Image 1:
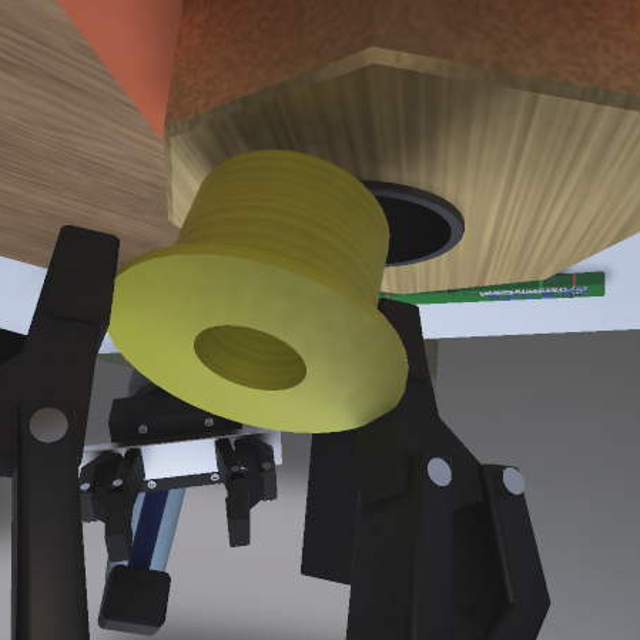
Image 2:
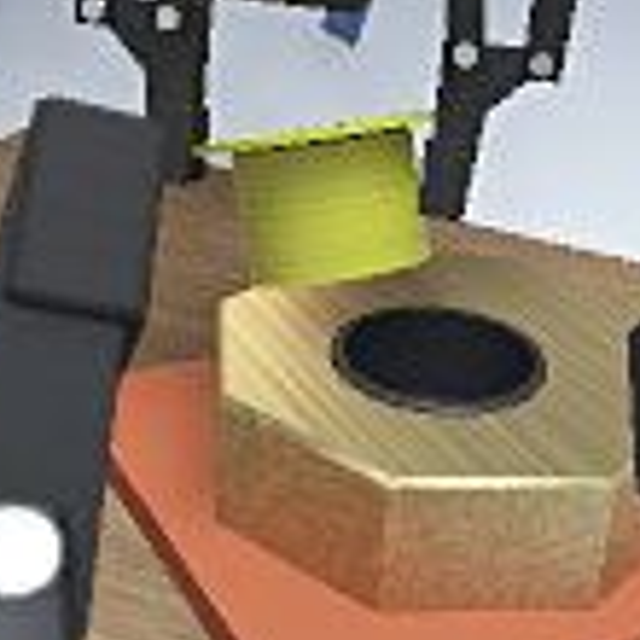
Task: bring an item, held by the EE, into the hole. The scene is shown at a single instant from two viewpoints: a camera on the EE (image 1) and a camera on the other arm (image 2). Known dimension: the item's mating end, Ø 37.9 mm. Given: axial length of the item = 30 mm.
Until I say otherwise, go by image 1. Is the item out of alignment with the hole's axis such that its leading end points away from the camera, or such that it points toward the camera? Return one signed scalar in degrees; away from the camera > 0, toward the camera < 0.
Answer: 20.7

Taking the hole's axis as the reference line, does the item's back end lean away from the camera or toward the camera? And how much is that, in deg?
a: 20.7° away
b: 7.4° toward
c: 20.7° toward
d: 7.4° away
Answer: c

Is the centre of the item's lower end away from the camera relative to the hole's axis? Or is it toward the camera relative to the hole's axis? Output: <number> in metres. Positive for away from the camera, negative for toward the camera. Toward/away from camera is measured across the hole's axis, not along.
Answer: -0.022

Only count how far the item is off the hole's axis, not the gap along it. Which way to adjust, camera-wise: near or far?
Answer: Far.

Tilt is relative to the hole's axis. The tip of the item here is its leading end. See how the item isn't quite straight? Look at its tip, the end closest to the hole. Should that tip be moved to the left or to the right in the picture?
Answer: Left
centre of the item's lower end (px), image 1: (289, 230)
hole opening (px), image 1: (361, 234)
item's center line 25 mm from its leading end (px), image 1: (256, 336)
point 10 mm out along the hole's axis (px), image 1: (358, 275)
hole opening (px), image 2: (439, 353)
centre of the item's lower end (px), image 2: (342, 269)
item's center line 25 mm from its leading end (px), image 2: (322, 150)
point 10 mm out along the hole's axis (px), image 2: (444, 309)
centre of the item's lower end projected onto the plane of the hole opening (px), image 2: (339, 310)
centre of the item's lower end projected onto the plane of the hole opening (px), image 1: (294, 184)

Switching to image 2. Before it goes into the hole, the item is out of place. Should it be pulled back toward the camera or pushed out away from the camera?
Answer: Pulled back
